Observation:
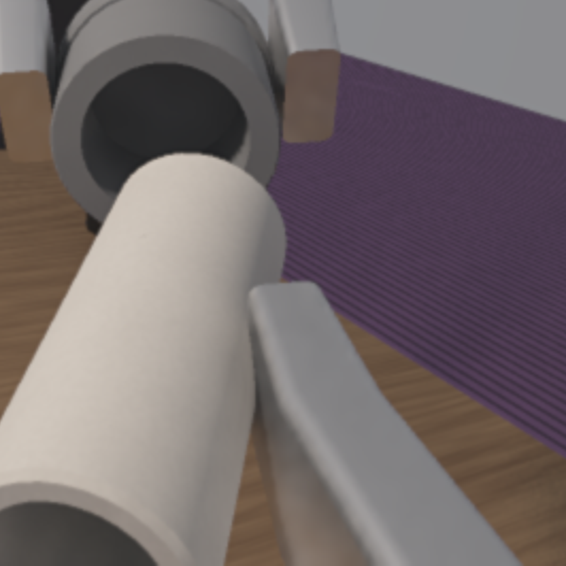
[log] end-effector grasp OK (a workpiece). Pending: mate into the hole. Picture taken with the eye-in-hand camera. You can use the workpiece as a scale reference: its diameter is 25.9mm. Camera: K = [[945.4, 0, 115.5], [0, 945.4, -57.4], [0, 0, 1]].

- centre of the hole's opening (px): [165, 141]
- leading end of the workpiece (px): [198, 231]
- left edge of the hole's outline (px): [80, 143]
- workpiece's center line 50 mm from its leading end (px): [99, 511]
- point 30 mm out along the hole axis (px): [166, 250]
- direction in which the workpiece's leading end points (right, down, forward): [0.28, -0.28, 0.92]
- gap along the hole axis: 0.0131 m
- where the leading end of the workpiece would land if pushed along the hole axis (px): [195, 186]
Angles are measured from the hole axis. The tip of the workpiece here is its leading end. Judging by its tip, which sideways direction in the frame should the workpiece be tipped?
Left
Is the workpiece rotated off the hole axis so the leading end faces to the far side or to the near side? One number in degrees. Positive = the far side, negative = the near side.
-1
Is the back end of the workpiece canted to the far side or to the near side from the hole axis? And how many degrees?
far side, 1°
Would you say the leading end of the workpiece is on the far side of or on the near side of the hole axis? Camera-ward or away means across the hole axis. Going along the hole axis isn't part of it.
far side
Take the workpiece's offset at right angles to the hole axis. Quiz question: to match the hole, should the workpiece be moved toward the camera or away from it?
Toward it
